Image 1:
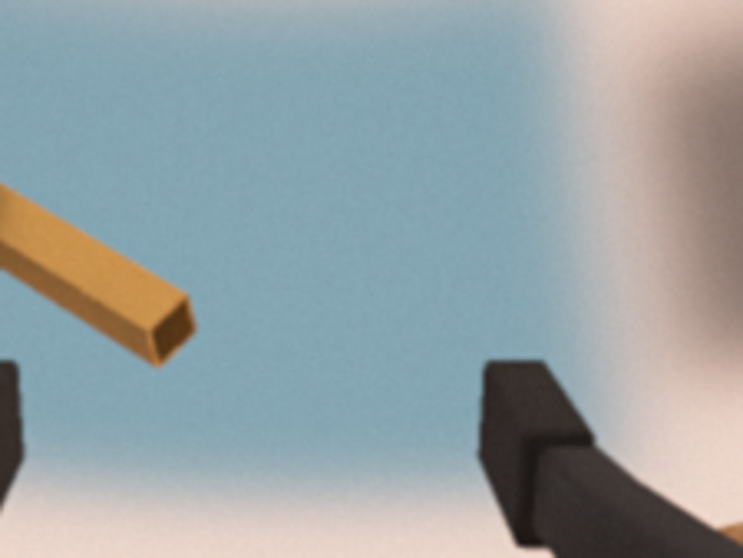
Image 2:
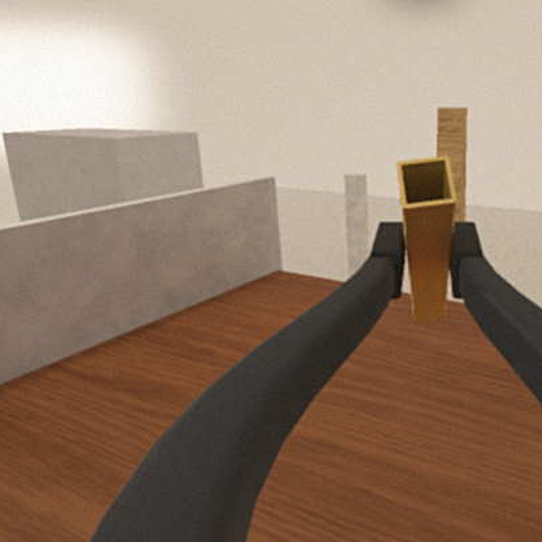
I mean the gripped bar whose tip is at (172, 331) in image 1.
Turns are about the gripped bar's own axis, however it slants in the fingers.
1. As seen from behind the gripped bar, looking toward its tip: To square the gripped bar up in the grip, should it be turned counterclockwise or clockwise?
clockwise
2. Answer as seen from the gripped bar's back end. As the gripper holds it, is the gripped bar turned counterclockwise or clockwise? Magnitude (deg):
counterclockwise, 8 degrees
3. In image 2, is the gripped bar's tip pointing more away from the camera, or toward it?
away
